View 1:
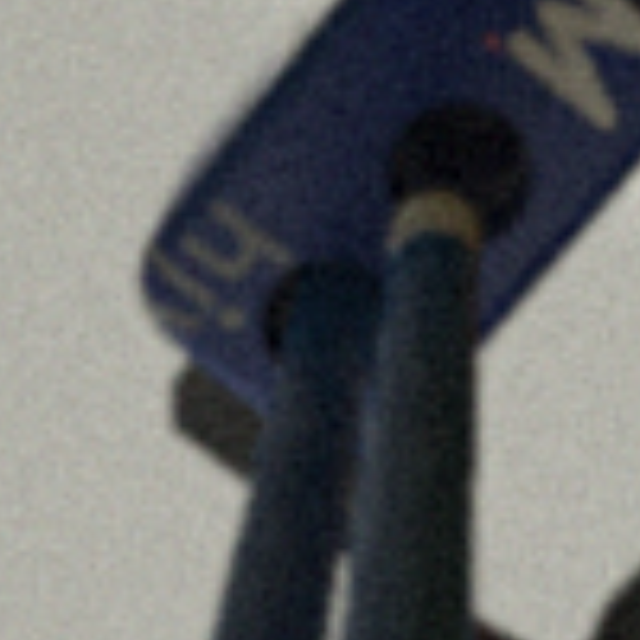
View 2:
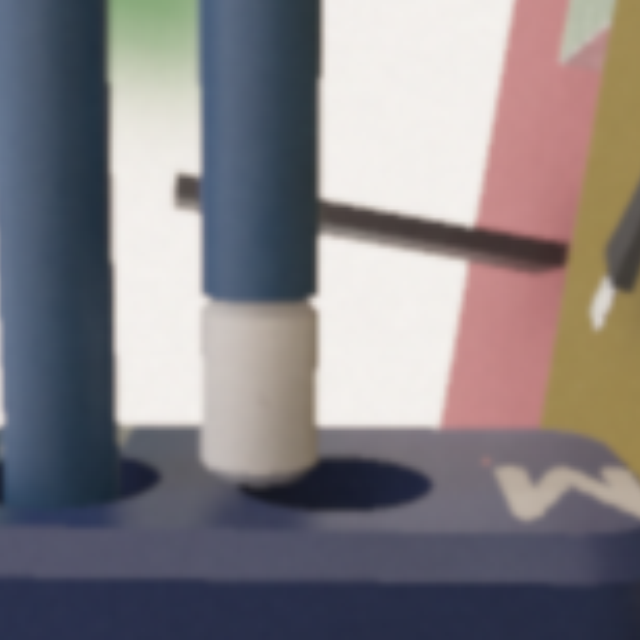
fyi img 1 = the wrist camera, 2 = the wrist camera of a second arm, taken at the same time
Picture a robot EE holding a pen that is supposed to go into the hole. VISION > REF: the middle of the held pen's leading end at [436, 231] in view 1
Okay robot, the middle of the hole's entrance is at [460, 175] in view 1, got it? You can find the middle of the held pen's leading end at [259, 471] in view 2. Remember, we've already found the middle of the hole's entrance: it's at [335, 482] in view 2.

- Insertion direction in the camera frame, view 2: [-0.02, 0.97, 0.25]
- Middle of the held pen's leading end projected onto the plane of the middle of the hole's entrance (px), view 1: [437, 228]
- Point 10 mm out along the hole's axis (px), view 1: [459, 206]
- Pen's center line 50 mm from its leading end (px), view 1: [421, 442]
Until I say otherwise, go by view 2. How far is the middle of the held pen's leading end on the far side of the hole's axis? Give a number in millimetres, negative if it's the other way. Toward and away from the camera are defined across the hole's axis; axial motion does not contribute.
-1
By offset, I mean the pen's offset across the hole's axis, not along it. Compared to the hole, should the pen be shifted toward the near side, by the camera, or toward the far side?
Toward the far side, 1 mm.
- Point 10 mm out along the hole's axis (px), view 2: [337, 337]
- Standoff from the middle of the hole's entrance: 1 mm
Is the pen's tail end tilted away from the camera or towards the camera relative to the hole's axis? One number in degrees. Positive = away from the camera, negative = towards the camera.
0
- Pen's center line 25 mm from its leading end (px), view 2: [260, 87]
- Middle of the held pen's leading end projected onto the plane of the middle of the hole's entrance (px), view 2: [259, 487]
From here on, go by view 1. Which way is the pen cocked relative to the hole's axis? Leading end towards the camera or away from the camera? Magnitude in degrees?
0 degrees
